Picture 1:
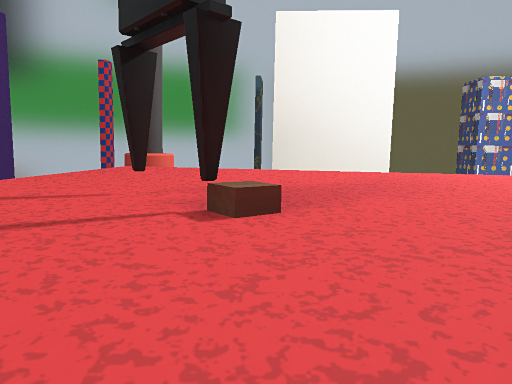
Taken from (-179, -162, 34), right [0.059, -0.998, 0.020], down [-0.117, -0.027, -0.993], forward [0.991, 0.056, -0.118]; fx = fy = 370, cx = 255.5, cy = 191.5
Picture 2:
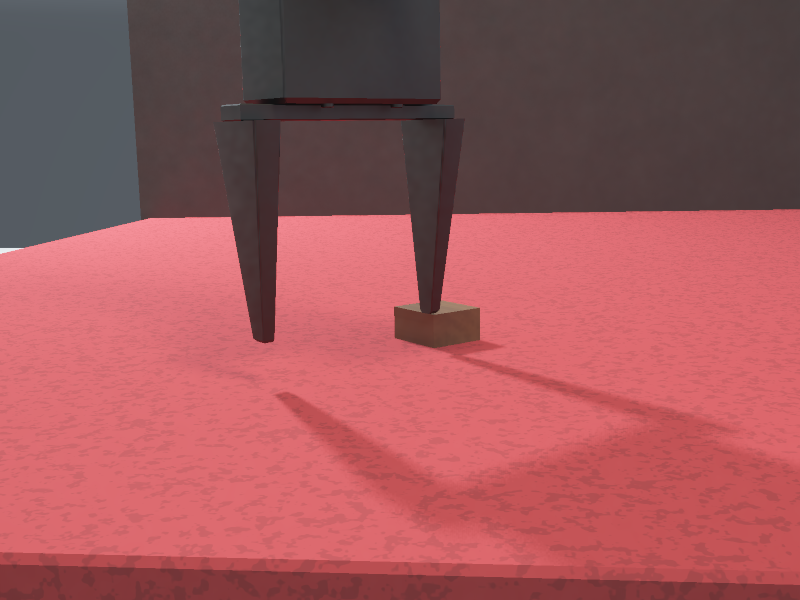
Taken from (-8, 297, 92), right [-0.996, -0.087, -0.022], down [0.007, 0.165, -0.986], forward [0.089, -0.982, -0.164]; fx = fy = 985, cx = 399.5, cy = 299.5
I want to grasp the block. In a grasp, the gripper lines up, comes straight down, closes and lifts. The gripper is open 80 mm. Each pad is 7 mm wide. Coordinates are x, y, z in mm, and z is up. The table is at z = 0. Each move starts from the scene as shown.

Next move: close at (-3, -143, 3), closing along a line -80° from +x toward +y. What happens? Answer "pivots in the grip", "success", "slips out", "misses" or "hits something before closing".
slips out

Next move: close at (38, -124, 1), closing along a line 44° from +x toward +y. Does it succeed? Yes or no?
No

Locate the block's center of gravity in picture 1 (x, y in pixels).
(243, 197)
